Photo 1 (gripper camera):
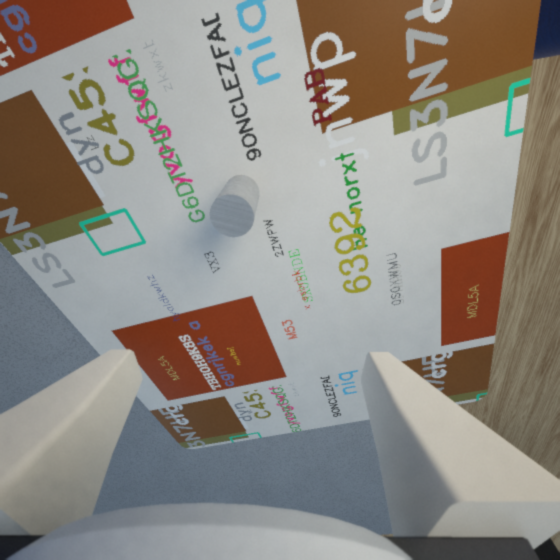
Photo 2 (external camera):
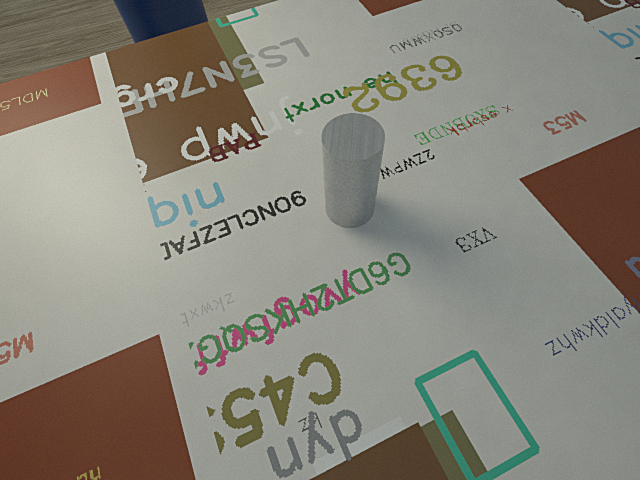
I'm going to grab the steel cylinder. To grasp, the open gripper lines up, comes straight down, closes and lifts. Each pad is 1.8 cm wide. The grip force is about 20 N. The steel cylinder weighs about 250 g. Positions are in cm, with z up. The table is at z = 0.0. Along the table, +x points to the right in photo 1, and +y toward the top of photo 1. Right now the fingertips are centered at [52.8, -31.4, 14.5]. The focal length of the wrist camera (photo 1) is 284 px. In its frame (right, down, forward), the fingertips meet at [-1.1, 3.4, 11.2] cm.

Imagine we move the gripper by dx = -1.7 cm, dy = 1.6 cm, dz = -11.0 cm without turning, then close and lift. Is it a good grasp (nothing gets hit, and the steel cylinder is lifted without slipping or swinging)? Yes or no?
Yes
